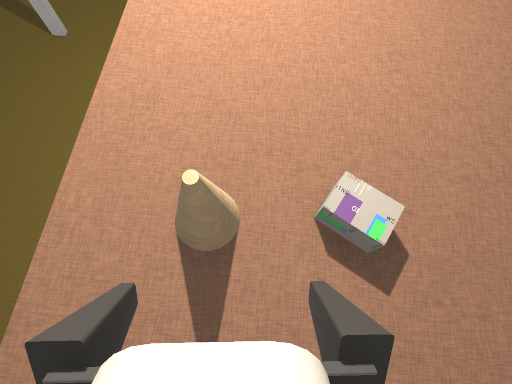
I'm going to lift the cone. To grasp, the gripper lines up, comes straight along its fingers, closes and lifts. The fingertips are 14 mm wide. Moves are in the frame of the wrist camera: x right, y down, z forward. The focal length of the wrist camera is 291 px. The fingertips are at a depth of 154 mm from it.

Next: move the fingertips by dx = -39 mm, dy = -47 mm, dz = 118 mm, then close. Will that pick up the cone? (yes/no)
yes
